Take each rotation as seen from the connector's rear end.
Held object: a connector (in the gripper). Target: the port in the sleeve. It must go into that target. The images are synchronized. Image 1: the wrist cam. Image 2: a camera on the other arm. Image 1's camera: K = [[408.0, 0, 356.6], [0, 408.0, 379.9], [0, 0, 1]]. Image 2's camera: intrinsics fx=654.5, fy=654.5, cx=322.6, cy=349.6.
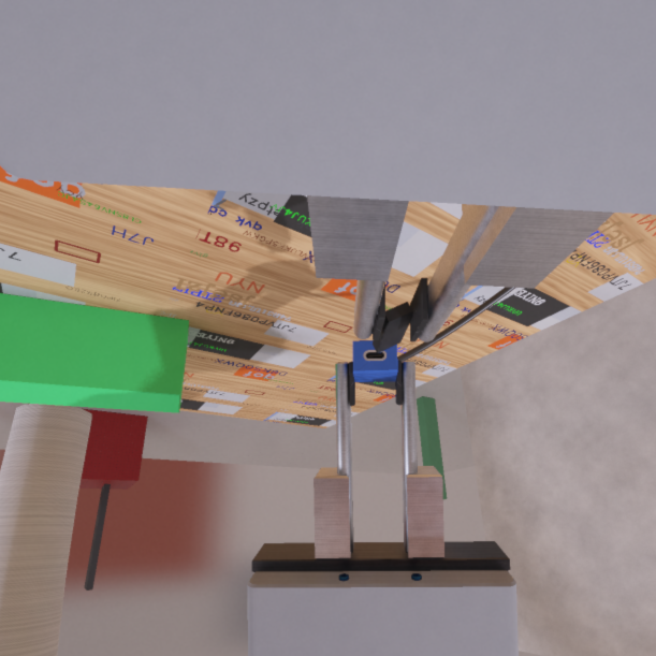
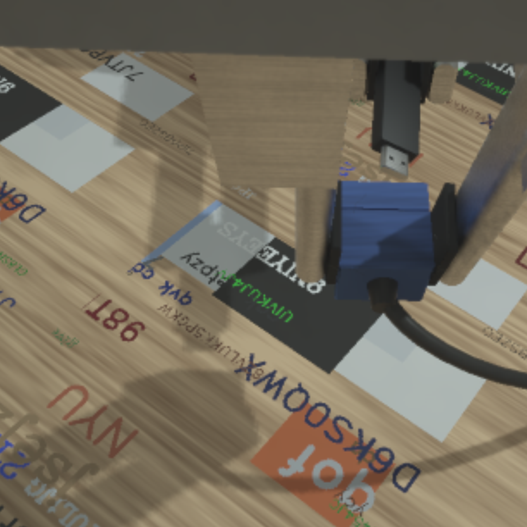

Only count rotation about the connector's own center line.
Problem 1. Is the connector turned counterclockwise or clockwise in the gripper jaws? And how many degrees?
28 degrees counterclockwise
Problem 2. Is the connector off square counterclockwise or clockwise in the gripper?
Counterclockwise
